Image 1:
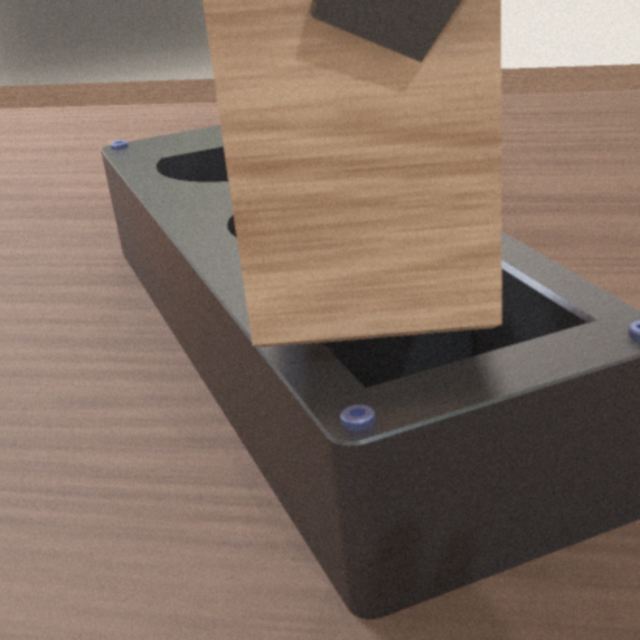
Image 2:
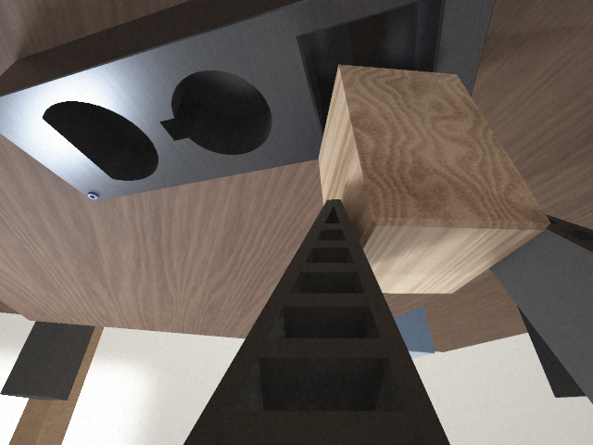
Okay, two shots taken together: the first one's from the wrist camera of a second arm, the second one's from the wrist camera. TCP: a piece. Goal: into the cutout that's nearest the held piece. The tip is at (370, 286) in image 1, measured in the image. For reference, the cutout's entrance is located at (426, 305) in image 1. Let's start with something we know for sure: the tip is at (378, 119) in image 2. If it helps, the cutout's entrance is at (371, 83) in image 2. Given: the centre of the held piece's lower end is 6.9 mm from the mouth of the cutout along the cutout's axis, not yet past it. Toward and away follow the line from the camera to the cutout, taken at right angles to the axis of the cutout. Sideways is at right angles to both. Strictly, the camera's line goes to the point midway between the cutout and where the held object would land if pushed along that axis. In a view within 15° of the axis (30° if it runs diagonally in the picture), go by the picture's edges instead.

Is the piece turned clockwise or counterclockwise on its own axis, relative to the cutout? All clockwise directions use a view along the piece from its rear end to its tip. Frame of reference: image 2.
Clockwise

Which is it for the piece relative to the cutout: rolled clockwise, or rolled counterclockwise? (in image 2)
Clockwise

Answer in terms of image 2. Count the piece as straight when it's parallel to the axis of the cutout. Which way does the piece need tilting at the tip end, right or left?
Right

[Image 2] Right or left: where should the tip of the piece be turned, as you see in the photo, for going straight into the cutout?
right

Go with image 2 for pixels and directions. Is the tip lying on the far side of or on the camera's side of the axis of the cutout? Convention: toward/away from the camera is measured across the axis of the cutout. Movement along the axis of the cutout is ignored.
Far side

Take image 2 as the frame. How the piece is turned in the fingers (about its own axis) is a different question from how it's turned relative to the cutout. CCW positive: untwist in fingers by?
+5.6°

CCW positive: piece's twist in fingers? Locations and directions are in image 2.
-5.6°

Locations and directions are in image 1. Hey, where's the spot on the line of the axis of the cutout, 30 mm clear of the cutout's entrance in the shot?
(416, 146)

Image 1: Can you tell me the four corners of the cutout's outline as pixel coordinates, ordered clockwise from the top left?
(278, 292), (471, 244), (590, 319), (366, 384)

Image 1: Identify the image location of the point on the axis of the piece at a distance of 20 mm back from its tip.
(363, 179)

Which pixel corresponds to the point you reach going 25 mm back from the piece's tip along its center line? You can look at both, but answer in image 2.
(392, 167)

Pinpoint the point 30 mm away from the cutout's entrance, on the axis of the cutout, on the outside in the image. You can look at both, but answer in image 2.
(384, 139)

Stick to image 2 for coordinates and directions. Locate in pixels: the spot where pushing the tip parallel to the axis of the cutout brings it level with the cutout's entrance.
(375, 108)

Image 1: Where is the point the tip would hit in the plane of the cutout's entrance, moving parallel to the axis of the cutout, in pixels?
(374, 321)

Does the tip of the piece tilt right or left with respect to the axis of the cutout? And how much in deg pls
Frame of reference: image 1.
1.0° left
